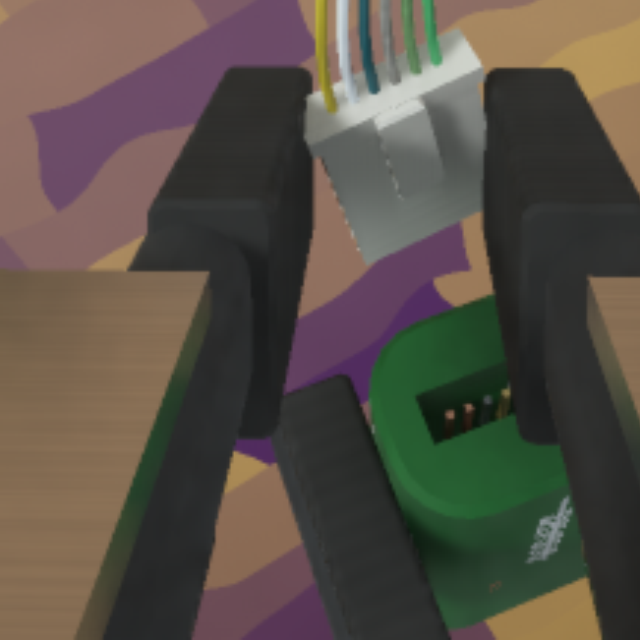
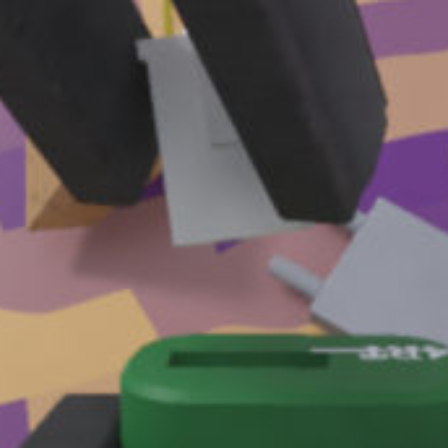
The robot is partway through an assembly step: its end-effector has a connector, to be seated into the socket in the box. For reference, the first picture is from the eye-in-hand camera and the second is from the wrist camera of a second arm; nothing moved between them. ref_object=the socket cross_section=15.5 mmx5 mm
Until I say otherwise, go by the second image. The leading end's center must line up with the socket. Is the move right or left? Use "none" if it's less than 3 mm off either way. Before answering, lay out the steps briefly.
Leading end at (244, 237), socket at (249, 359)
Gap along the axis ≈ 8.8 mm
Pushed straight in, it lands at (244, 315)
Its miss has a component of 4.3 px left
Scale that way ≈ 9.68 px/mm
Offset = 4.3 / 9.68 = 0.4 mm
Answer: none
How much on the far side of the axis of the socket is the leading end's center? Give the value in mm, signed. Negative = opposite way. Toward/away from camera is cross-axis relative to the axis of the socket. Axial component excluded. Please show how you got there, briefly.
The second image: leading end at (244, 237), socket at (249, 359)
The first image: leading end at (426, 216), socket at (498, 391)
Let g be the gap along the axis, d the offset away from the second image's camera, and s the offset to the right in the second image
s ≈ -0.4 mm
In the second image it looks 13.2 mm out along the axis: 0.95 g + 0.31 d = 13.2
In the first image it looks 14.5 mm out along the axis: 0.33 g + 0.75 d + 0.57 s = 14.5
Solving: g = 8.7 mm, d = 15.8 mm
Answer: 15.8
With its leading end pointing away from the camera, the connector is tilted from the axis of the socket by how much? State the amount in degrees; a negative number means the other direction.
-9
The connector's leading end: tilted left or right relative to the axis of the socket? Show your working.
Leading end at (244, 237)
10 mm back along its center line: (231, 145)
If it were straight, that would be at (244, 145)
The difference has a component of 12.6 px left
At about 9.37 px/mm, that's 12.6 / 9.37 = 1.3 mm
Its back end leans asin(1.3 / 10) = 7° that way, so its leading end points right
Answer: Right
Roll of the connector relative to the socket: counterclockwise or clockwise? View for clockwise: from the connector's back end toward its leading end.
Counterclockwise
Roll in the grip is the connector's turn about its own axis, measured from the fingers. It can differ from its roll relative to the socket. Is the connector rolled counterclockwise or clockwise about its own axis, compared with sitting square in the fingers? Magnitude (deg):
Counterclockwise, 23 degrees
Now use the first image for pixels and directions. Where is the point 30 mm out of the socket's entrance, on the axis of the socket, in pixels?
(521, 260)
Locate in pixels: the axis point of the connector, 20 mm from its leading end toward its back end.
(389, 99)
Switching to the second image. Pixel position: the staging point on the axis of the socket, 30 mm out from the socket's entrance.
(248, 42)
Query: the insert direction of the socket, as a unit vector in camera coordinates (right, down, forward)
[-0.01, 0.97, 0.24]
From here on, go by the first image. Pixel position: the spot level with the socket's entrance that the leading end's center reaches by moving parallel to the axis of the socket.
(425, 254)
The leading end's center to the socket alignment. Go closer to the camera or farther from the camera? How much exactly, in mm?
Closer, 13.2 mm
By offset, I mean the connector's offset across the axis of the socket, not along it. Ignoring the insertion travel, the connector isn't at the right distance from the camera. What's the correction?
Bring it closer to the camera.
